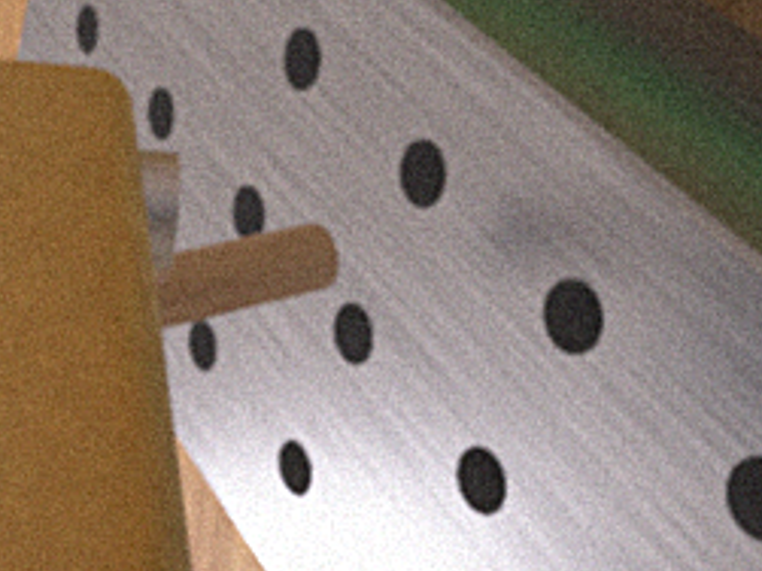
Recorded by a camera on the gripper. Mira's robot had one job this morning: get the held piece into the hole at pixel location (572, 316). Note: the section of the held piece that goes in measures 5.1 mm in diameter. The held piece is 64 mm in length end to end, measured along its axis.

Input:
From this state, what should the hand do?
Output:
Tilt the held piece's back end 5.6° up in the image, pivoting on its tip. Move the held piece 6.6 mm down in the image and 14.6 mm towards the camera. Then guide it straight in.

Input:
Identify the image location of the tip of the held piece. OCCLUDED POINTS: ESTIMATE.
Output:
[316, 256]

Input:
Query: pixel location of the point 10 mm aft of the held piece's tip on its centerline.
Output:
[206, 282]

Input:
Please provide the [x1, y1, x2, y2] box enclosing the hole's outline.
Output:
[542, 277, 604, 355]

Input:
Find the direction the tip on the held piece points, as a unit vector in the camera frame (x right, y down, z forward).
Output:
[0.87, -0.22, 0.44]

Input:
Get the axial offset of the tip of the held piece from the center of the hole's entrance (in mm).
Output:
9.8 mm

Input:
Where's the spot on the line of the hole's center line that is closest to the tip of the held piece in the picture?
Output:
[463, 332]

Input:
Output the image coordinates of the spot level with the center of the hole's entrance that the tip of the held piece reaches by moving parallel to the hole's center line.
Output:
[418, 245]

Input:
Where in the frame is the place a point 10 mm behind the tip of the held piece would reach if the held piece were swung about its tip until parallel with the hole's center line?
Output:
[204, 268]
